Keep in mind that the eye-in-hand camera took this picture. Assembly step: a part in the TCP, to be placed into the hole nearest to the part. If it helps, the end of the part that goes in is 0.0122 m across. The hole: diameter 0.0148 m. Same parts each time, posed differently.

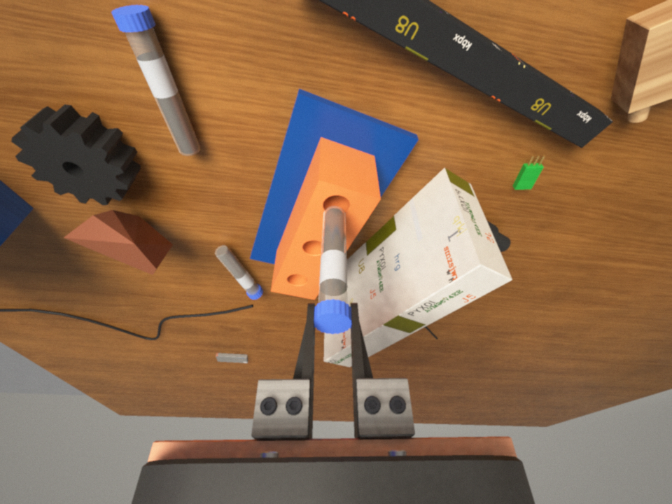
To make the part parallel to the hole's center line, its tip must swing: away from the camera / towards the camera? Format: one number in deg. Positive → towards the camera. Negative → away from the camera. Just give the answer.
5.9
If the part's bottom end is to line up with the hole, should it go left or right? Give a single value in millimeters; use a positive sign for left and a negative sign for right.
-1.2
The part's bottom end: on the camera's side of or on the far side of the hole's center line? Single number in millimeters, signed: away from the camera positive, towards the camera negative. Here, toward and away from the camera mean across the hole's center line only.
1.6
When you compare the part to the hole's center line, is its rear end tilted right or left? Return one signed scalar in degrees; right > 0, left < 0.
-0.7
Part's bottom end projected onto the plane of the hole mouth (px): (334, 208)

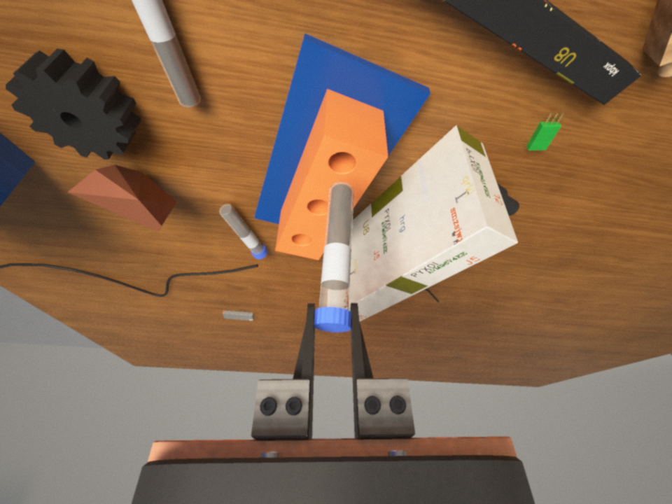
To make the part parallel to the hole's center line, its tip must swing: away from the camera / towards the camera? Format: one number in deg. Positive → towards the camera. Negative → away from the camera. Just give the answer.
-5.7
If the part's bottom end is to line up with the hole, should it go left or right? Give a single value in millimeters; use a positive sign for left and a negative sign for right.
0.0
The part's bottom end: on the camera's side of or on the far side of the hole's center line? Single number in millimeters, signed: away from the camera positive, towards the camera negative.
-1.6
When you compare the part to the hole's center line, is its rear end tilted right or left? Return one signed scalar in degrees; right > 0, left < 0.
-2.6
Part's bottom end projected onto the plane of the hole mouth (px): (342, 161)

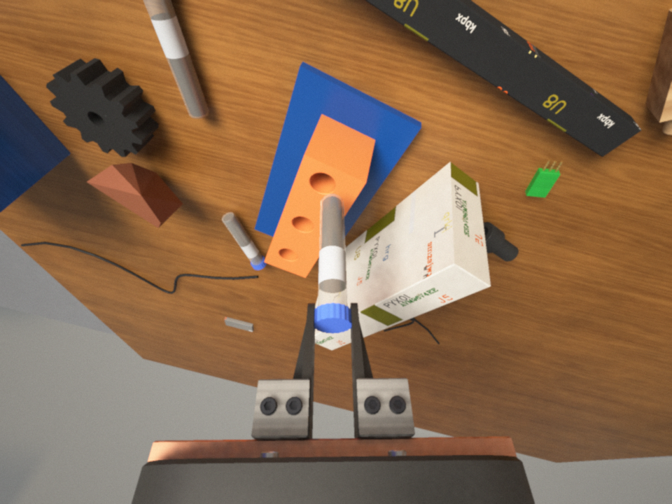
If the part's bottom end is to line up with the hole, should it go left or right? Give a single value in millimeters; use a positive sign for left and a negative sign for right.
7.9
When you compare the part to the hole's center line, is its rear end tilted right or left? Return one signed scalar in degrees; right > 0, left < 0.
11.7
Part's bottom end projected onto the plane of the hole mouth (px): (336, 185)

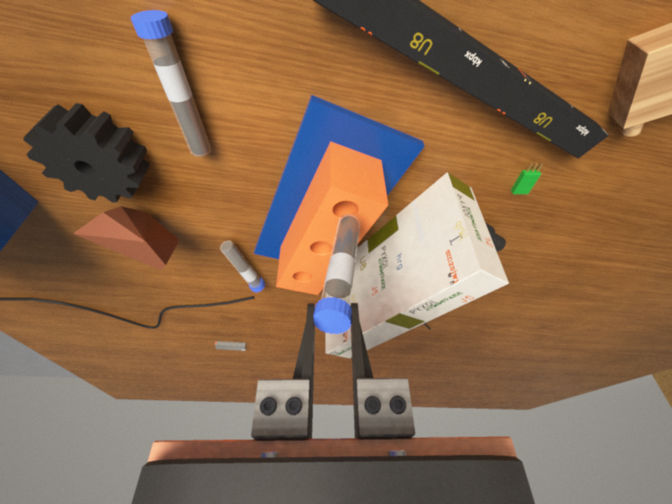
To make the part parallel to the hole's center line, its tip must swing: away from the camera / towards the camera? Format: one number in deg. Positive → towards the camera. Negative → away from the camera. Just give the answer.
14.1
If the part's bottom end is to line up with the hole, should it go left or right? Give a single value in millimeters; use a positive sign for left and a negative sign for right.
2.0
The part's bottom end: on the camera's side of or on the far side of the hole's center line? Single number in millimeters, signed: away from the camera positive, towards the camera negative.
-0.1
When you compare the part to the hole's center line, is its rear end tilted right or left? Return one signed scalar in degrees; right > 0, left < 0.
-7.5
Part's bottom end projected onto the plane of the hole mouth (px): (348, 210)

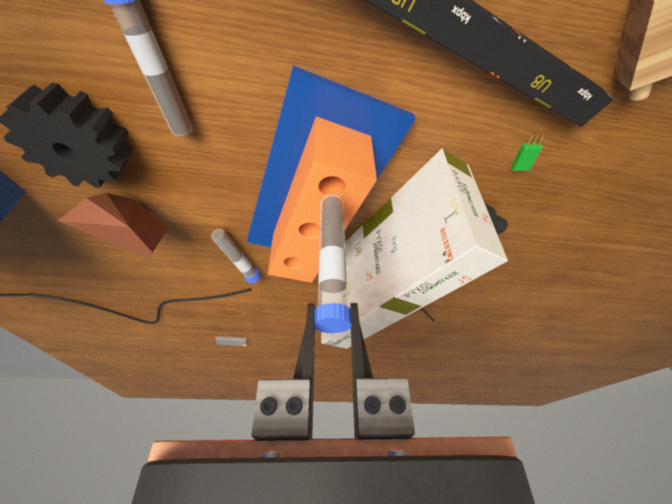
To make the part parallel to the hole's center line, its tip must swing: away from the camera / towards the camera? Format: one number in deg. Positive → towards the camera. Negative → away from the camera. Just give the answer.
0.0
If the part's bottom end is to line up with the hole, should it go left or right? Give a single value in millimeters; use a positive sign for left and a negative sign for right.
0.0
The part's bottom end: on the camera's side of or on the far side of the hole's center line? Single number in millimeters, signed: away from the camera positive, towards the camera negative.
0.0
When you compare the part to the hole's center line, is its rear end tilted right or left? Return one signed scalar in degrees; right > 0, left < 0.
0.0
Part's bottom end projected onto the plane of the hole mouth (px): (332, 187)

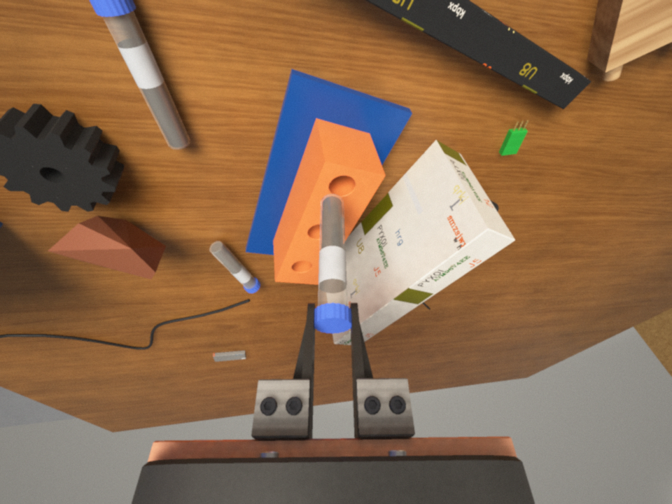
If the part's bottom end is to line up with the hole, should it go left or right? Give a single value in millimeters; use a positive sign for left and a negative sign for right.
-7.1
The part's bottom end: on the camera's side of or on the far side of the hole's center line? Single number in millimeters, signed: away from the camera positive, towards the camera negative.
-2.0
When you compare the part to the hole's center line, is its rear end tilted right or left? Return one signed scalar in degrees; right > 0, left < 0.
-7.9
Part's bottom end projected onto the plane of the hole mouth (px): (329, 186)

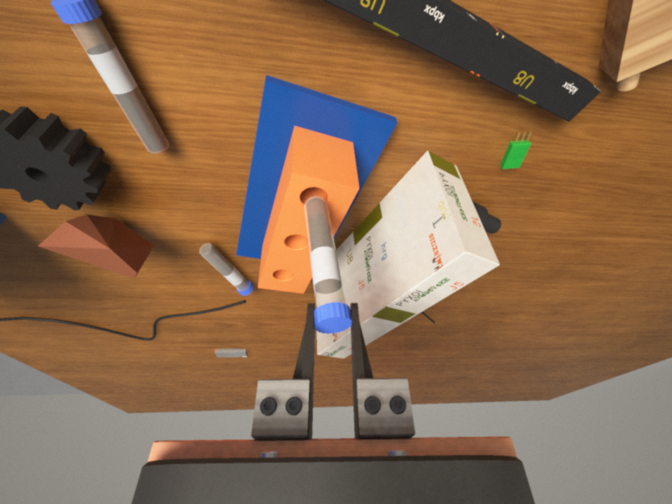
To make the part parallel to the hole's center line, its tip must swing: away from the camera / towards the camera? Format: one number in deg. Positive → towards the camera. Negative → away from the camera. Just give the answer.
0.9
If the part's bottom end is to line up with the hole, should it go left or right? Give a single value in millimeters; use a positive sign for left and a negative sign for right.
0.9
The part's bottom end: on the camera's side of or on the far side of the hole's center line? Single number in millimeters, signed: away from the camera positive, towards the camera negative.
1.4
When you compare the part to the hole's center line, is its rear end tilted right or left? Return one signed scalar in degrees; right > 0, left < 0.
5.2
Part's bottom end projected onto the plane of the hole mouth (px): (315, 199)

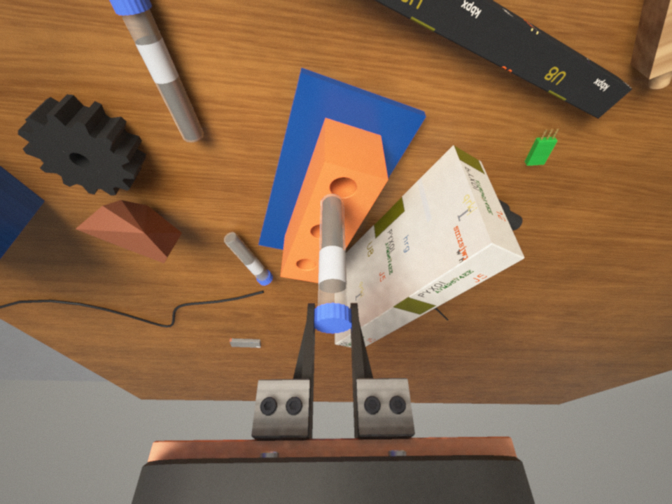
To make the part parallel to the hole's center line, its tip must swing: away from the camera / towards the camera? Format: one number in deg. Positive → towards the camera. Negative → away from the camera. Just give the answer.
0.0
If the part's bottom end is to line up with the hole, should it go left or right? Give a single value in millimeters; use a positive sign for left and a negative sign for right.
-6.1
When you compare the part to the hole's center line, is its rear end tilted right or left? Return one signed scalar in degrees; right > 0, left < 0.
0.0
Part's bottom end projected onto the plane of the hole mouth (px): (332, 188)
